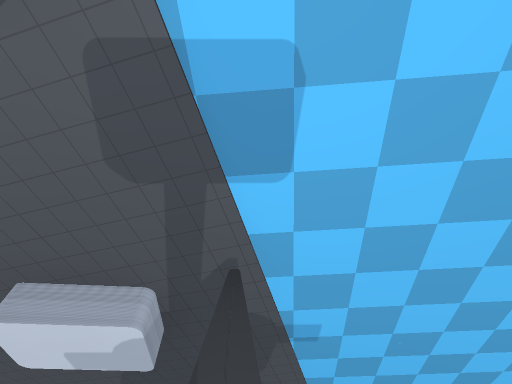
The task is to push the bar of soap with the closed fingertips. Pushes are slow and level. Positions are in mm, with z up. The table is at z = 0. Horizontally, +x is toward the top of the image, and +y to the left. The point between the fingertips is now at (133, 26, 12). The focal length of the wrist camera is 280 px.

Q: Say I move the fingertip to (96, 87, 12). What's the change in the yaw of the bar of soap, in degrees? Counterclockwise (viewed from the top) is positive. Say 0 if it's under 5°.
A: 0
